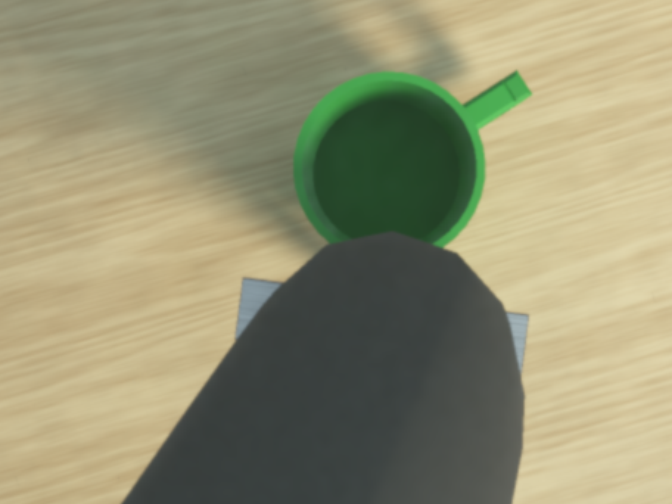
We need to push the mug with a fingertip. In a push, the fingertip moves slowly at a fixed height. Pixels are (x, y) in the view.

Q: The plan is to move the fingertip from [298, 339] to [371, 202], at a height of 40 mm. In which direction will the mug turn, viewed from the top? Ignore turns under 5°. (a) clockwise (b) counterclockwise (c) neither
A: c
